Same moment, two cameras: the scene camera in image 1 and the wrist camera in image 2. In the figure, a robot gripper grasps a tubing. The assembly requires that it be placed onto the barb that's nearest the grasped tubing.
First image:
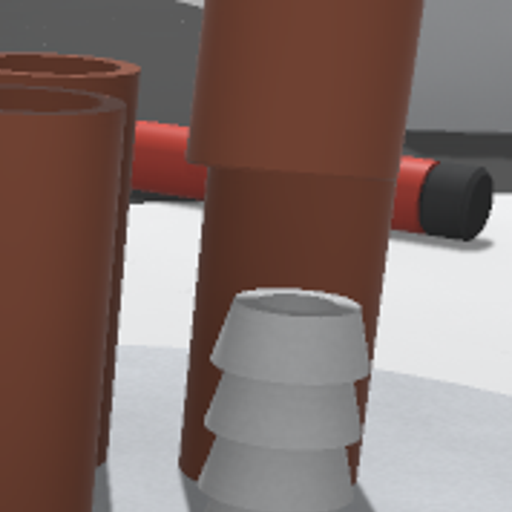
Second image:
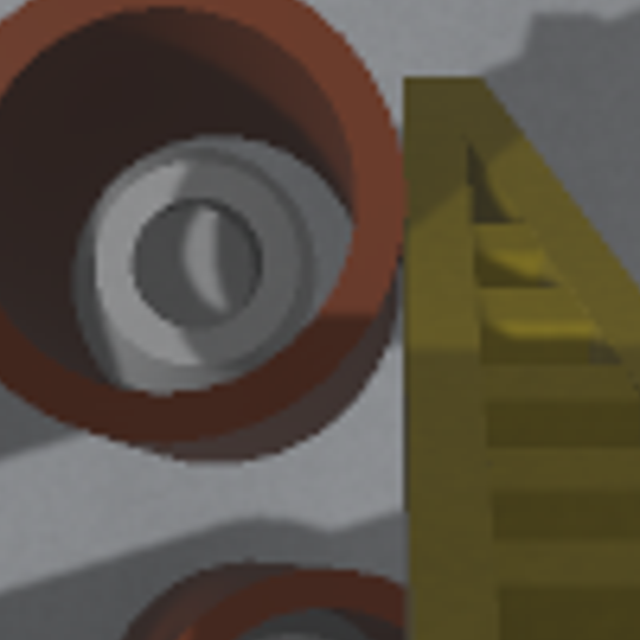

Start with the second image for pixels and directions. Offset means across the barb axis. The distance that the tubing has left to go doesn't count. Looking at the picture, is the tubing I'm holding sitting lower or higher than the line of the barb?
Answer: lower
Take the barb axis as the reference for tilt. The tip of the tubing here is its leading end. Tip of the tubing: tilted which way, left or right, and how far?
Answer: 8° to the right
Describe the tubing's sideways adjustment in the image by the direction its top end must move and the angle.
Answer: Right, 8°
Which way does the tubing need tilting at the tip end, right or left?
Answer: Left
